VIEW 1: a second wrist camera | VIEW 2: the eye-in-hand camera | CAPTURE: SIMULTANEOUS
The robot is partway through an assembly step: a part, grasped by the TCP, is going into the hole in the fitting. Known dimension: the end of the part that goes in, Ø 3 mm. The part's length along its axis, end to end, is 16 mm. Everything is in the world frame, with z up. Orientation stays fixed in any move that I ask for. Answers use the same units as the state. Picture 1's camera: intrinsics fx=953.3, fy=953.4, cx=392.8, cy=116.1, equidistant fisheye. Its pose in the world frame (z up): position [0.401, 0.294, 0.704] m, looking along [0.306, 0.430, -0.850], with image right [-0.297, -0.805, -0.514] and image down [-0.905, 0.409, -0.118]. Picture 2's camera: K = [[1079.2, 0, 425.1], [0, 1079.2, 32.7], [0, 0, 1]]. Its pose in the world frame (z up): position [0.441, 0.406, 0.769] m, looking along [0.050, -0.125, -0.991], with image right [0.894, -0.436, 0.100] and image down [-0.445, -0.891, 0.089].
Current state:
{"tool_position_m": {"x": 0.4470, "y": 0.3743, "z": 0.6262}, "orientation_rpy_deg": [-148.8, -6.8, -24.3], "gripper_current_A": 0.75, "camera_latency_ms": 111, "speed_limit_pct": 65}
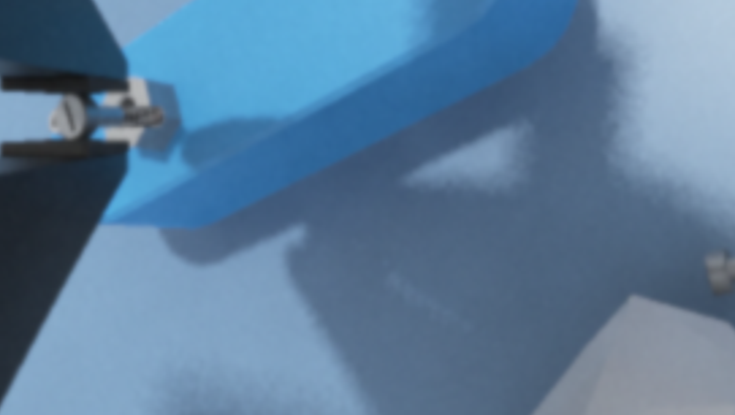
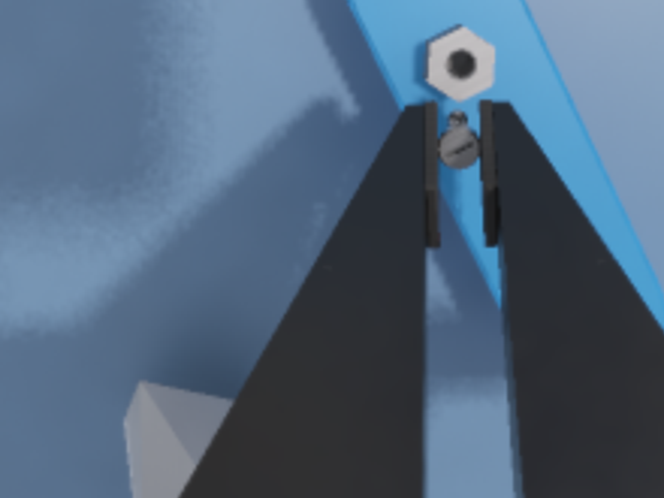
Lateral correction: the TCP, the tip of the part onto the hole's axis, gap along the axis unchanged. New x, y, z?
{"x": 0.4511, "y": 0.3810, "z": 0.6262}

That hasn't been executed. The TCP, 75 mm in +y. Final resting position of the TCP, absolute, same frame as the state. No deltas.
{"x": 0.4470, "y": 0.4493, "z": 0.6262}
